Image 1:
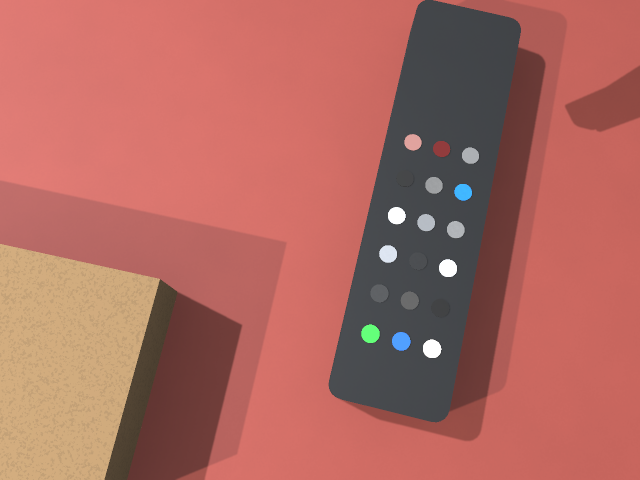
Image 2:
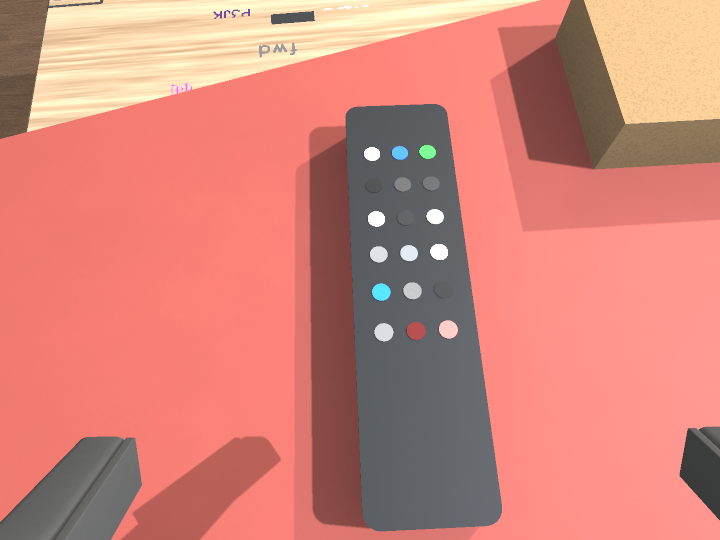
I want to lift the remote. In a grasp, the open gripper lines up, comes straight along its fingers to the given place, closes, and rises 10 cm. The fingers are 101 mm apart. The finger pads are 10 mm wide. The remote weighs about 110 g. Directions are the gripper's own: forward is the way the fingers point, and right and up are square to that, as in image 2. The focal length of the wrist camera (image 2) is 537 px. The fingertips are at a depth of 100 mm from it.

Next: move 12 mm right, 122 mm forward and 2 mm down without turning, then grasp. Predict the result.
It's held firmly, and lifts cleanly.

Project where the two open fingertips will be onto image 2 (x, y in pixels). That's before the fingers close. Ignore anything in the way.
[284, 278] and [533, 275]

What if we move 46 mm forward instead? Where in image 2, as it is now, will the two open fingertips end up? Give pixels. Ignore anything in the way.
[205, 354] and [581, 348]

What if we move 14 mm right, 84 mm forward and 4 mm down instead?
[277, 316] and [575, 312]

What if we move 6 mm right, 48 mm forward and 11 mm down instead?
[233, 388] and [597, 382]

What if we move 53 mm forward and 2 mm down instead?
[212, 348] and [570, 342]

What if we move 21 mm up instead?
[124, 357] and [700, 348]

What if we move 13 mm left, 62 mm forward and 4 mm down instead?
[177, 344] and [514, 339]
